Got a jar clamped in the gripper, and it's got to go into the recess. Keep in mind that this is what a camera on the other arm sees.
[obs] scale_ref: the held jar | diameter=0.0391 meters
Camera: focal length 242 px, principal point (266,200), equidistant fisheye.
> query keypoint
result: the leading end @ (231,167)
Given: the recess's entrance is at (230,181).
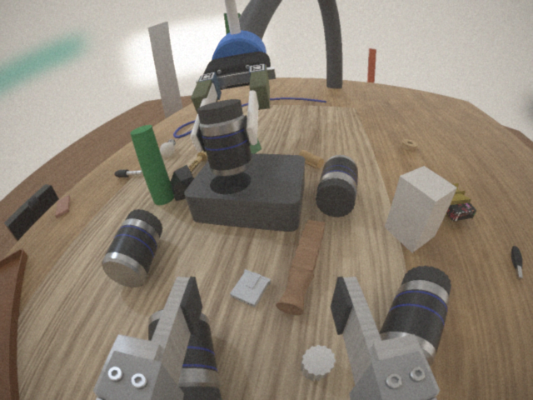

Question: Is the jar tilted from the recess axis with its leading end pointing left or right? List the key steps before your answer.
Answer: Leading end at (231,167)
50 mm back along its center line: (220,115)
If it were straight, that would be at (223,115)
The difference has a component of 2.7 px left
At about 1.2 px/mm, that's 2.7 / 1.2 = 2.3 mm
Its rear end leans asin(2.3 / 50) = 3° that way, so its leading end points right
=> Right
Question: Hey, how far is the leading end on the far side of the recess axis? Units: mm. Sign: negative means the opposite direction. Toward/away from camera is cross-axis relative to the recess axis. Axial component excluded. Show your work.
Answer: Leading end at (231,167), recess at (230,181)
Gap along the axis ≈ 15.9 mm
Pushed straight in, it lands at (234,181)
Its miss has a component of 0.6 px toward the camera
Scale that way ≈ 0.56 px/mm
Offset = 0.6 / 0.56 = 1.1 mm
=> -1.1
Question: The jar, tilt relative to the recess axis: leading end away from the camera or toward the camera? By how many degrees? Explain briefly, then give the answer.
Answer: If it were straight, the jar would be seen about 61° from end-on
It's seen about 66° from end-on
Its rear end leans 66 - 61 = 5° away from the camera, so its leading end points toward the camera
=> 5° toward
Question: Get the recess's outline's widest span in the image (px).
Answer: 42
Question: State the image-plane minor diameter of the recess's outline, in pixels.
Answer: 22
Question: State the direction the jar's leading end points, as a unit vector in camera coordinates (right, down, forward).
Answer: [0.13, 0.83, 0.54]
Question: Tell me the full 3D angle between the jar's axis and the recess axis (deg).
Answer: 6
